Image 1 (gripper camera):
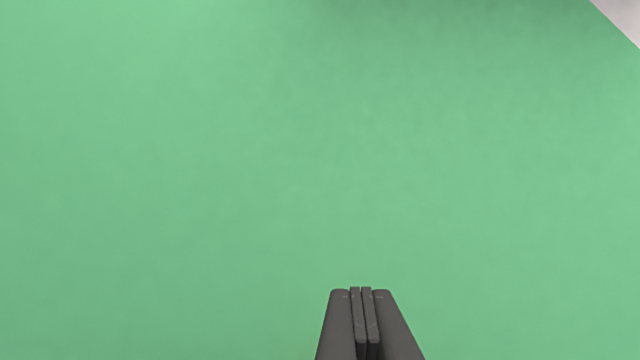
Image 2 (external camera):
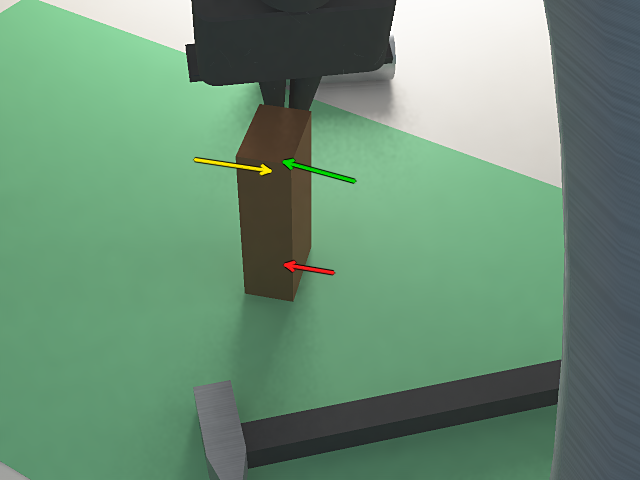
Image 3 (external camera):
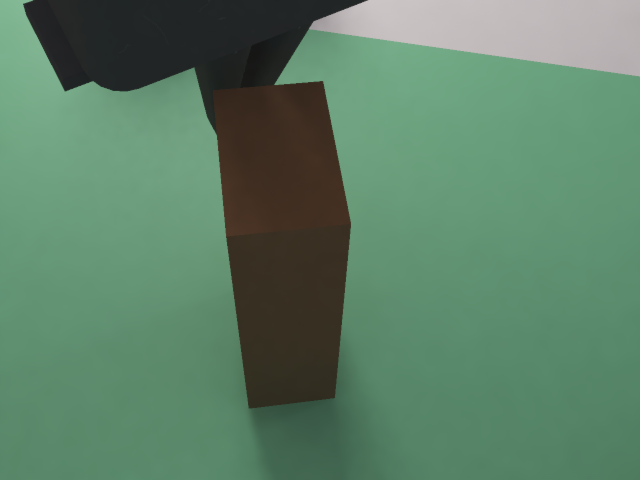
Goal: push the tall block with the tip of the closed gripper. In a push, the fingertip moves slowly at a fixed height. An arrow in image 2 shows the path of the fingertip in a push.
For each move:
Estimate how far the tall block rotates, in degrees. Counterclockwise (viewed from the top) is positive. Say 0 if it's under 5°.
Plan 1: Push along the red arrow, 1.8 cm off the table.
-25
